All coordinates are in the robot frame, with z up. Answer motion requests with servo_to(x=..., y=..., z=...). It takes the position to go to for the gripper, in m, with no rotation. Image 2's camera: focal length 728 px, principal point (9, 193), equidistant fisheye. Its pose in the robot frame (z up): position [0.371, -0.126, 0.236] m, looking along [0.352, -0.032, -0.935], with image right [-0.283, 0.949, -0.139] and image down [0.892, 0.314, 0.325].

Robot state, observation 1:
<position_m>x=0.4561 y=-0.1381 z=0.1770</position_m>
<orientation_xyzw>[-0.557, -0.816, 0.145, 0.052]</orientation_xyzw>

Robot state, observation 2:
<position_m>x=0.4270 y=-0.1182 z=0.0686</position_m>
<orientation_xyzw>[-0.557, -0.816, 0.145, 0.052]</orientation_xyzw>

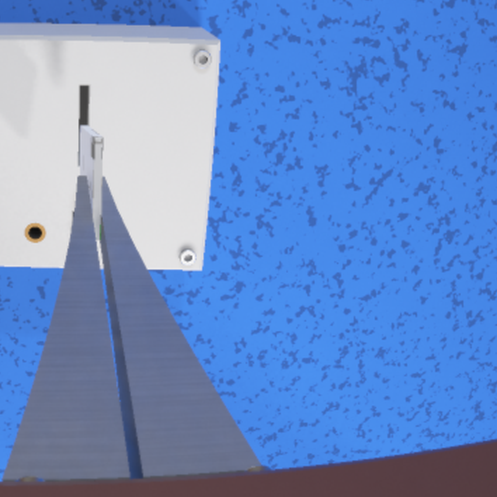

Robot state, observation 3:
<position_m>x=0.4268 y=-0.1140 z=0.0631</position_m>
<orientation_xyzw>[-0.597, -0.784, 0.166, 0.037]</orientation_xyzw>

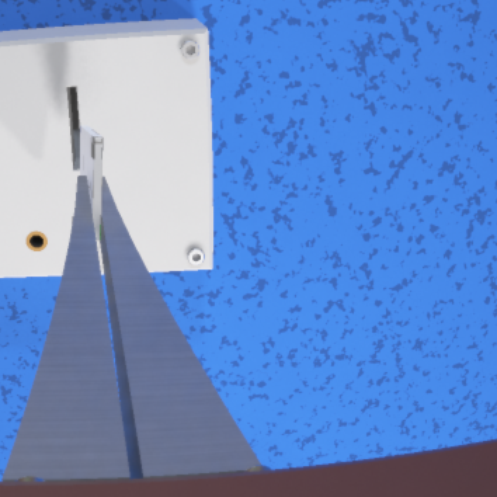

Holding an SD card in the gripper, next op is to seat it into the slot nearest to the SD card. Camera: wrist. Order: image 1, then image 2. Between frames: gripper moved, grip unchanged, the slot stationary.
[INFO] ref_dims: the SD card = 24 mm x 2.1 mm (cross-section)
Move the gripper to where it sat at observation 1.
servo_to(x=0.4561, y=-0.1381, z=0.1770)

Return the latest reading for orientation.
[-0.597, -0.784, 0.166, 0.037]
